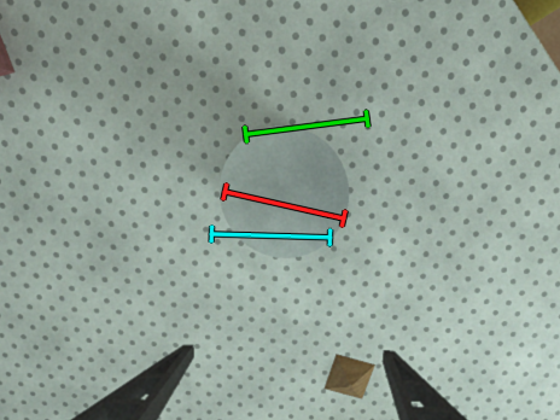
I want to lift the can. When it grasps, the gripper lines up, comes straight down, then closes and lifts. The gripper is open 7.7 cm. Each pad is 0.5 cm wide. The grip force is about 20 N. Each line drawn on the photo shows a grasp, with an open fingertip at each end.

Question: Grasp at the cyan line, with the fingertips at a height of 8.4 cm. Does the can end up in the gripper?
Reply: No
